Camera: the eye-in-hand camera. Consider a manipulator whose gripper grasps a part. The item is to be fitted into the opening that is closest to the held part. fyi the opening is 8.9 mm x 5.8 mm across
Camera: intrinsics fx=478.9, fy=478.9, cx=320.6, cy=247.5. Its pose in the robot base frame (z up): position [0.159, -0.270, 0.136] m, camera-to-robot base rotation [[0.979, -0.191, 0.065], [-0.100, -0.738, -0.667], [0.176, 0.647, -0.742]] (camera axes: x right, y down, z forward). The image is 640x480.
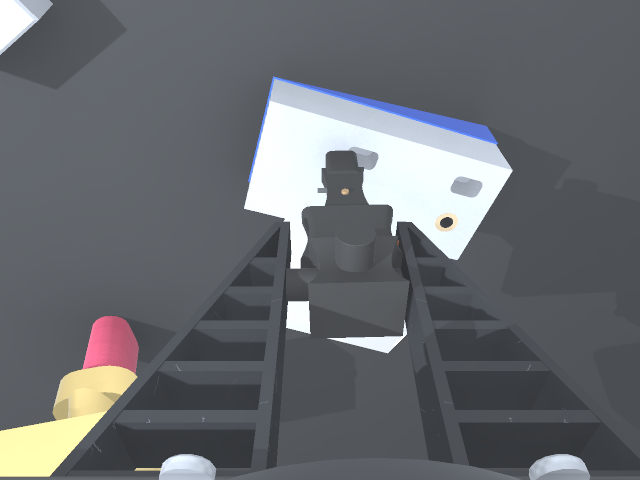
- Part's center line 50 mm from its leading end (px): (353, 276)
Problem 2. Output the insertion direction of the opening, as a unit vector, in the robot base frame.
[0.16, -0.07, -0.98]
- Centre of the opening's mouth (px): (361, 158)
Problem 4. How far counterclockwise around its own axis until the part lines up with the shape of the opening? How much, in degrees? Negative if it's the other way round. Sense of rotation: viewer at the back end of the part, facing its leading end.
-18
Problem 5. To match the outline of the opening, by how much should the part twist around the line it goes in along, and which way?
Clockwise, 18°.
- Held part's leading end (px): (340, 159)
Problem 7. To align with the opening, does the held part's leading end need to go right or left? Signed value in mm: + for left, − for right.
-5.8
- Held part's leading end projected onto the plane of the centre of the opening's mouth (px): (340, 157)
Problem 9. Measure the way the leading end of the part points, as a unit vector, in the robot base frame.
[0.15, -0.08, -0.99]
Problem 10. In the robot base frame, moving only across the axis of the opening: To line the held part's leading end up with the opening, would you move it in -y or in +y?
-y
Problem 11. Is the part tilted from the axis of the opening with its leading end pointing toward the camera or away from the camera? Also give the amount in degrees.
Away, 1°
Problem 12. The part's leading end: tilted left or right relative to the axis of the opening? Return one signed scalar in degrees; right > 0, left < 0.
-1
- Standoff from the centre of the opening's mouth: 0.9 mm
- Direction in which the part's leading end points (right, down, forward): [-0.02, -0.61, 0.79]
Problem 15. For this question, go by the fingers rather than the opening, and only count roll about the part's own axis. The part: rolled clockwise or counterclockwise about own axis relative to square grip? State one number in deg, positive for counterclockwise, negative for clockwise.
1
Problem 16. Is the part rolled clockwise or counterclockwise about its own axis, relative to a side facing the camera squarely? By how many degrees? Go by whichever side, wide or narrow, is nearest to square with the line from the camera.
Clockwise, 6°
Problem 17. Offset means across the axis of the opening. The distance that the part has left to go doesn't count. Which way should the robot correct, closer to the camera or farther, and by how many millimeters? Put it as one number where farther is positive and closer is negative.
+1.1 mm
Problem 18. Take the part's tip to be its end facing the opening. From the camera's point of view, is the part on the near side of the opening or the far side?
The near side.
